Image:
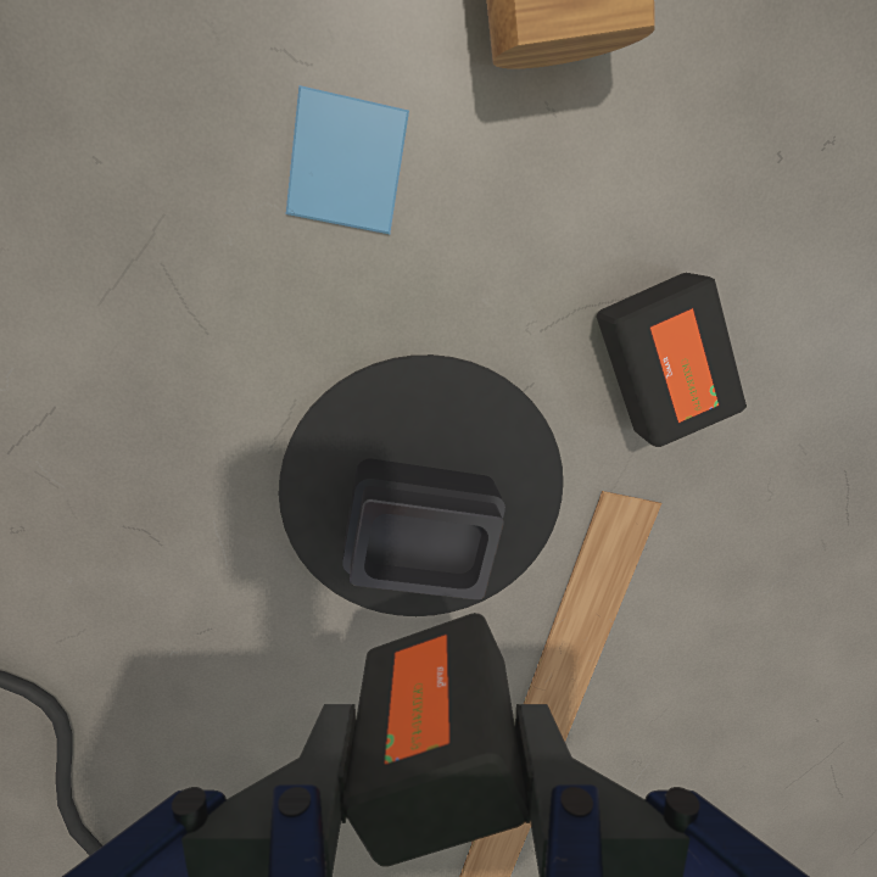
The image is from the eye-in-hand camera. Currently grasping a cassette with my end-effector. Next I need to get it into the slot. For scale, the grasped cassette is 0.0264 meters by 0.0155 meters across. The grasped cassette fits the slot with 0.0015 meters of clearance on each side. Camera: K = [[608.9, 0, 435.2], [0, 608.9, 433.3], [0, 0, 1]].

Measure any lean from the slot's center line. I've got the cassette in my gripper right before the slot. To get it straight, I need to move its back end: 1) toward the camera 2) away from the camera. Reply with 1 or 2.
2
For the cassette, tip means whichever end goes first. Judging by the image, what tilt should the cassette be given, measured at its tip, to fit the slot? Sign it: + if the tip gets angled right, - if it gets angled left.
-5.5°
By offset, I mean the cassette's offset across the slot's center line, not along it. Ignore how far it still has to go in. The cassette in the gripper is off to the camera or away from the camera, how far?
Away from the camera, 8 mm.
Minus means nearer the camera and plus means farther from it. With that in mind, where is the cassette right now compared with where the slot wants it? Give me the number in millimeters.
+8 mm
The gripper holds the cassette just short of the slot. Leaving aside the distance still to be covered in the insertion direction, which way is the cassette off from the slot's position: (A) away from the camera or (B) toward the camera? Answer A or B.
A
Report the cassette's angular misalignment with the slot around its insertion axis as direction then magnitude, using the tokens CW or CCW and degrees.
CCW 33.9
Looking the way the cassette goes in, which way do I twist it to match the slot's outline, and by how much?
Clockwise, 33.9°
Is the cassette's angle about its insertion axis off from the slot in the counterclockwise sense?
Yes.
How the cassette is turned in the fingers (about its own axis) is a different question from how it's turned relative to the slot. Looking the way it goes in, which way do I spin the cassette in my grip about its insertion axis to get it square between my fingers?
Clockwise
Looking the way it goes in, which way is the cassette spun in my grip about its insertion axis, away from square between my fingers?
Counterclockwise
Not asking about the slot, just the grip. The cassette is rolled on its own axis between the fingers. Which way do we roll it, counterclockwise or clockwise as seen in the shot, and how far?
Clockwise, 22.6°
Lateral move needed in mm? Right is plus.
2 mm
